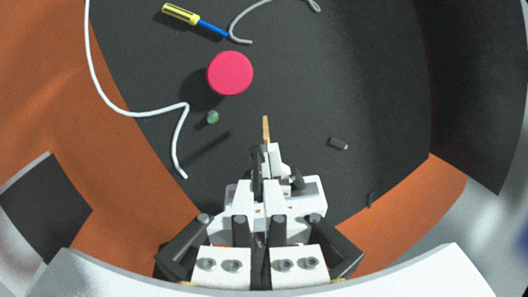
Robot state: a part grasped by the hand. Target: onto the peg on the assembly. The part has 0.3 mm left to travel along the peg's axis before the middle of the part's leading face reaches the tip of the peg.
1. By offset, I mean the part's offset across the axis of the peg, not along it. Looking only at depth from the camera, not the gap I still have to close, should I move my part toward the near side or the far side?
Toward the near side.
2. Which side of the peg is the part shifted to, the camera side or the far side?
The far side, 1.7 mm.
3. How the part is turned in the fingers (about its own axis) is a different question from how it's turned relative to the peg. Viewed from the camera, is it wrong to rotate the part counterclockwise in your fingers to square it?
Yes
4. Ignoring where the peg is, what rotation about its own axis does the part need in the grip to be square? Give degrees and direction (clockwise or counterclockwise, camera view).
20° clockwise
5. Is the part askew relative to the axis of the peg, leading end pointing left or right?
Left
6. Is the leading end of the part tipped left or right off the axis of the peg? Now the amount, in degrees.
Left, 2 degrees
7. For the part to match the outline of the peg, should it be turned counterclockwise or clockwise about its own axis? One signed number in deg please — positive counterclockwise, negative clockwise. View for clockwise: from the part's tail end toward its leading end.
-12
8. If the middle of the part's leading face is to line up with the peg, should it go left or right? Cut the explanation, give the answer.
Right
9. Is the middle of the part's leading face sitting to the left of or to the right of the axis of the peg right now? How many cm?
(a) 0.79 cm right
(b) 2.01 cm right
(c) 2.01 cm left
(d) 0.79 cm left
d
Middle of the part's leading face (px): [257, 152]
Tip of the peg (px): [267, 150]
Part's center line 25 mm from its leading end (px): [257, 166]
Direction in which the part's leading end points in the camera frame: [-0.02, -0.35, 0.94]
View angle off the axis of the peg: 23 degrees
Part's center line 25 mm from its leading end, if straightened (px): [256, 167]
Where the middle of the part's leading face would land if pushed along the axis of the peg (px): [257, 152]
